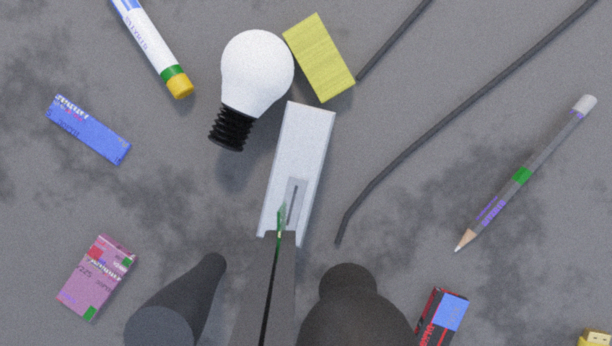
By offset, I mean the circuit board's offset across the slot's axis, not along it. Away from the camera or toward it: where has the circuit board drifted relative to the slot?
Away from it
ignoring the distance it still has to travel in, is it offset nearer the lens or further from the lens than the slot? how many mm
further from the lens, 3.2 mm
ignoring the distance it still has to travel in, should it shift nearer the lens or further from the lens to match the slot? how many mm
nearer the lens, 3.2 mm
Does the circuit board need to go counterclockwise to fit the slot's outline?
No
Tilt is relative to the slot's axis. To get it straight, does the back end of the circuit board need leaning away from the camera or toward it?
Away from the camera
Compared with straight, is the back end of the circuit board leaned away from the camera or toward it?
Toward the camera
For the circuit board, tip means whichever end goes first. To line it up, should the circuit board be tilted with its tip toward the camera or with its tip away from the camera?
Tilt it 7° with its tip toward the camera.
